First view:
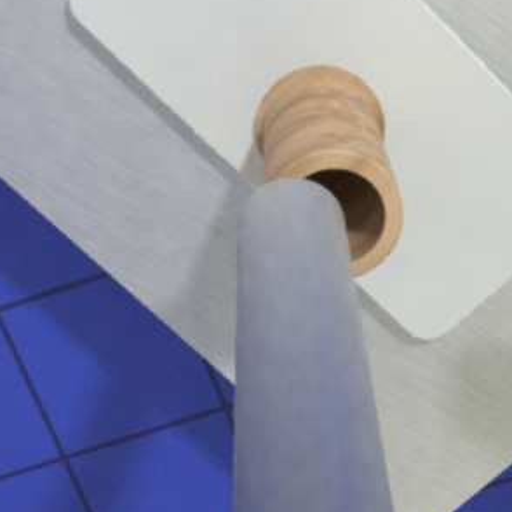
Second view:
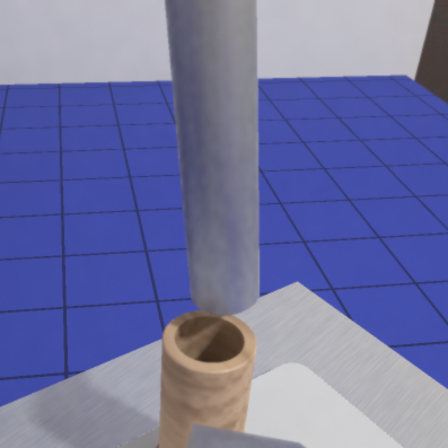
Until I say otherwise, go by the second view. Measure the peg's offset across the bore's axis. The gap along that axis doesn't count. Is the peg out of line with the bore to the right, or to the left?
right
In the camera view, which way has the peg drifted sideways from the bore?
To the right
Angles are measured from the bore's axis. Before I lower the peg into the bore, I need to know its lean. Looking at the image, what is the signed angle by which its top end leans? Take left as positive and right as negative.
7°
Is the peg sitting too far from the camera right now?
Yes
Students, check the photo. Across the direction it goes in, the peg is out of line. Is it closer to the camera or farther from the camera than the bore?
Farther
